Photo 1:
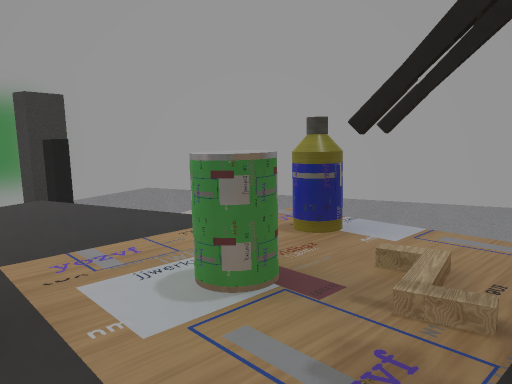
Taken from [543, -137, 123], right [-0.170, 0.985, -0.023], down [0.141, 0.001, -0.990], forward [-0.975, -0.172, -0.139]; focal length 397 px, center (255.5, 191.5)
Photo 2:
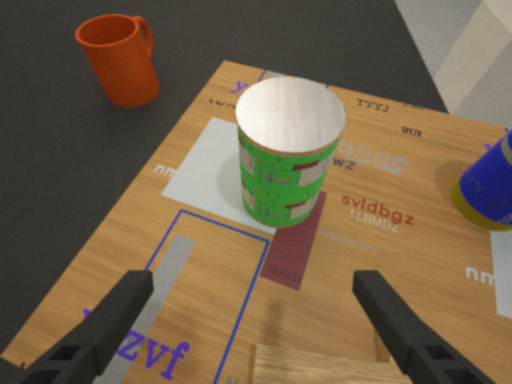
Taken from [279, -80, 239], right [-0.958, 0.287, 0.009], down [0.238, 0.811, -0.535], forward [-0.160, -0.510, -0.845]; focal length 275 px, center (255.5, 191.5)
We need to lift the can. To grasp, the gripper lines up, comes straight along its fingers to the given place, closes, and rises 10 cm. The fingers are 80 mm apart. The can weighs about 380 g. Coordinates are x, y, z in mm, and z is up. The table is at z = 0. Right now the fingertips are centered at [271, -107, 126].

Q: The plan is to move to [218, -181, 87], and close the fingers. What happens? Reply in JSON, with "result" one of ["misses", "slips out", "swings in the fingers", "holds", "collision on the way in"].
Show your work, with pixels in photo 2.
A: Open fingertips: [238, 168] and [353, 169]
Their height above the table: 87 mm
Way in: clear.
The fingers overlap it by 10 mm from their tips.
They meet a corner or a slope.
That's too steep for friction to hold.
Answer: {"result": "slips out"}

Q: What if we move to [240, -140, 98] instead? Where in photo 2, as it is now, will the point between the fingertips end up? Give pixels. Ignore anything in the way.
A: [289, 222]

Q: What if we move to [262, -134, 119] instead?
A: [255, 225]

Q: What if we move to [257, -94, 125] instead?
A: [296, 304]

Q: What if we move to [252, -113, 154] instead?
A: [303, 226]

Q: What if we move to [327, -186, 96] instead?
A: [129, 193]

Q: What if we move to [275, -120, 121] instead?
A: [236, 258]

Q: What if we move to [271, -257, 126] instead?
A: [191, 66]

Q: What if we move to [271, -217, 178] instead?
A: [184, 10]
